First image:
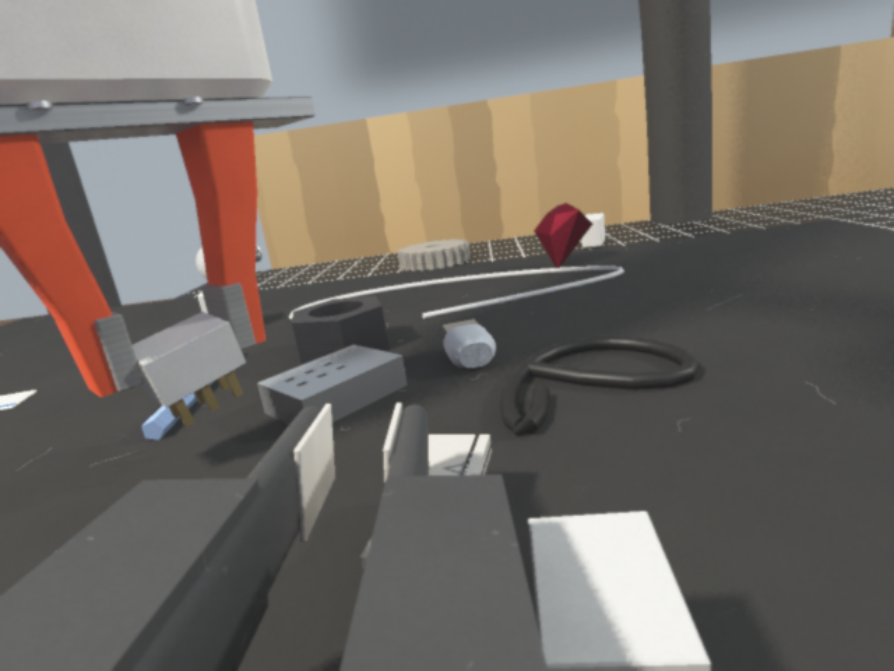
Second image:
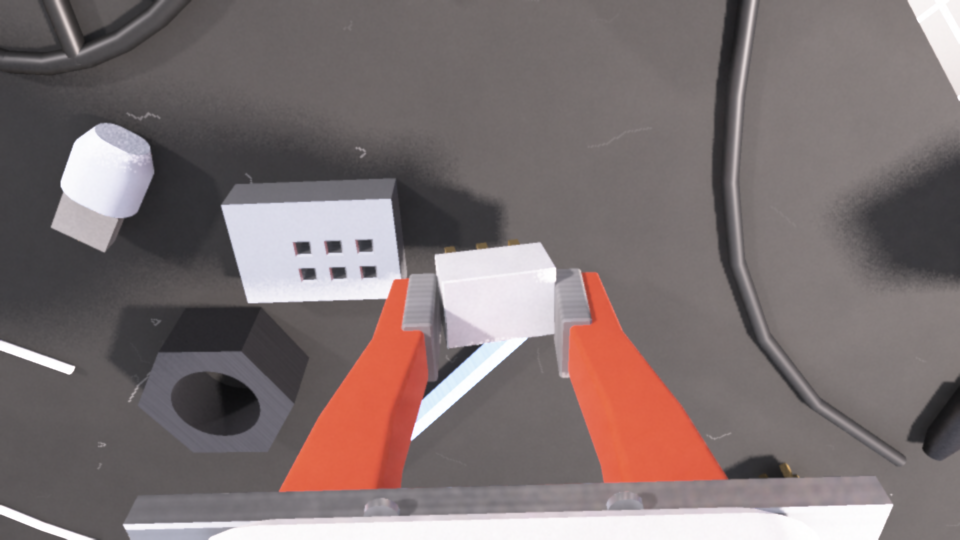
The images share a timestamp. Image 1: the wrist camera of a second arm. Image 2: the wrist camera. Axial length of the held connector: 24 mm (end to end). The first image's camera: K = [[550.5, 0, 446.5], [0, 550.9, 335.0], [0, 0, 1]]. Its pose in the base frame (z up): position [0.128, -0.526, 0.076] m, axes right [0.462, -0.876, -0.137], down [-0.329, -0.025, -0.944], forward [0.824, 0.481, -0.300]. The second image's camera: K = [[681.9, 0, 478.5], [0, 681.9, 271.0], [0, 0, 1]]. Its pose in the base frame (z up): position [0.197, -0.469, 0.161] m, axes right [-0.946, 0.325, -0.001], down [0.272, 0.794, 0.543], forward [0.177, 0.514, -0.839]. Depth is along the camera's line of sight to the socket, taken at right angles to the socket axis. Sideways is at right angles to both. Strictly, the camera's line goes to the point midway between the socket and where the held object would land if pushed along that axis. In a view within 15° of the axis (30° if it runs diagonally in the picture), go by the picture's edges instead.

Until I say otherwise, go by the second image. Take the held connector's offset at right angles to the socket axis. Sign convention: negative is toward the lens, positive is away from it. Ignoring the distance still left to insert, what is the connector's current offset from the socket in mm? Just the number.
-9.6
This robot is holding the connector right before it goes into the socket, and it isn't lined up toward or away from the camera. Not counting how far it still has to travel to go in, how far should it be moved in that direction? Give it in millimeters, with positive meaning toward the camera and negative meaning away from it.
-9.6 mm
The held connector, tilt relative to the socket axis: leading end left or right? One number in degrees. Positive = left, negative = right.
8
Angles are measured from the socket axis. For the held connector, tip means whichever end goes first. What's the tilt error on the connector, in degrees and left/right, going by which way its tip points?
8° left
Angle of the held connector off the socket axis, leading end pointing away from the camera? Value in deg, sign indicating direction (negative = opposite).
8
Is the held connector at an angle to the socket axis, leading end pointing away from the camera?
Yes
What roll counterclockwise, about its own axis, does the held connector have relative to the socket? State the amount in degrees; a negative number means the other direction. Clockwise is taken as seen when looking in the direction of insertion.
0
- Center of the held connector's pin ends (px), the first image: (208, 404)
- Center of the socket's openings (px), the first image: (315, 372)
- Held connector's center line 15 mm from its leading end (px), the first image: (188, 363)
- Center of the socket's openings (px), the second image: (336, 261)
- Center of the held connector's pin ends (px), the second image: (482, 261)
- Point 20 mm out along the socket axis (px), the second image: (321, 306)
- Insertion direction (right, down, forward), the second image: [0.00, -0.54, 0.84]
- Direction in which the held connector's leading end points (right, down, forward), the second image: [-0.17, -0.44, 0.88]
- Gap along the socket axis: 4.0 mm
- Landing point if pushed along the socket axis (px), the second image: (482, 253)
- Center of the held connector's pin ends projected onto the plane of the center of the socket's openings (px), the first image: (212, 416)
